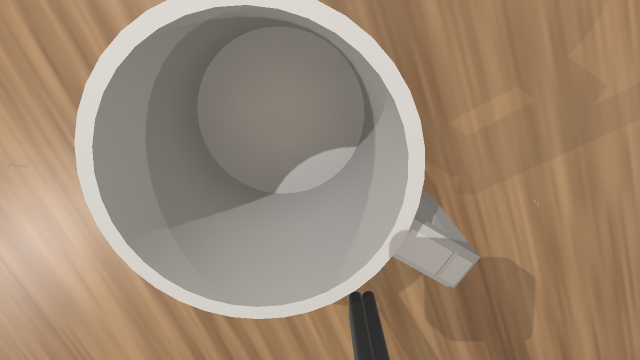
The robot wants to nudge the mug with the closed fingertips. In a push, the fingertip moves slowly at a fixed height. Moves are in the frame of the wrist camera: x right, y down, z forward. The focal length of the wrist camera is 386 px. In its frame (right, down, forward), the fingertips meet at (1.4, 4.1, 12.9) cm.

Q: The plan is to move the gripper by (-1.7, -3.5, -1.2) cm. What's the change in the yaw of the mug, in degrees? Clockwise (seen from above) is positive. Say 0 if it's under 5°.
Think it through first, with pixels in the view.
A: The push goes from (361, 304) to (310, 200).
In the view, it goes mostly up.
The center of mass is at (290, 141). Projected to the push's height, it's at (287, 152).
The push's line passes through the center of mass.
Pushing up, through the center of mass, slides it with almost no turn.
Answer: 0
